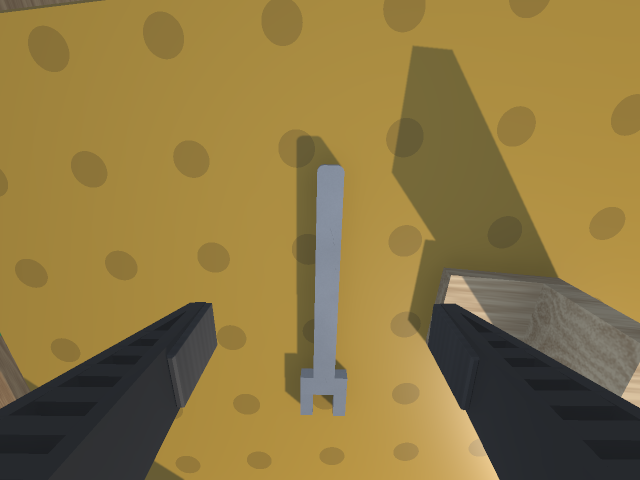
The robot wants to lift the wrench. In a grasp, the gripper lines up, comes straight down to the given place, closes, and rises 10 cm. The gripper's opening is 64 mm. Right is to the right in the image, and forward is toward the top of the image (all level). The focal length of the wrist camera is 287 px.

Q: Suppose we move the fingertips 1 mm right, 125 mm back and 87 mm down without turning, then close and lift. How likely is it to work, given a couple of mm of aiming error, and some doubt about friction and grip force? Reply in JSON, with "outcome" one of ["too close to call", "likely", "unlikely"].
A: {"outcome": "likely"}

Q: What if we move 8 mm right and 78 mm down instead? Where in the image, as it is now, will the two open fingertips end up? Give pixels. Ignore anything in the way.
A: (279, 241) and (395, 242)

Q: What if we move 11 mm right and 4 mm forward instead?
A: (251, 311) and (470, 312)

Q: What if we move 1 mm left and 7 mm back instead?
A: (214, 342) and (423, 343)

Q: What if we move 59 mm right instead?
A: (411, 325) and (628, 326)

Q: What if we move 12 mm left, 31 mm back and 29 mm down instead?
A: (219, 346) and (368, 347)

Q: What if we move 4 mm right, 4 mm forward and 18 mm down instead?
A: (243, 285) and (425, 286)

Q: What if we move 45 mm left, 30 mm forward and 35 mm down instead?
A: (123, 203) and (289, 203)
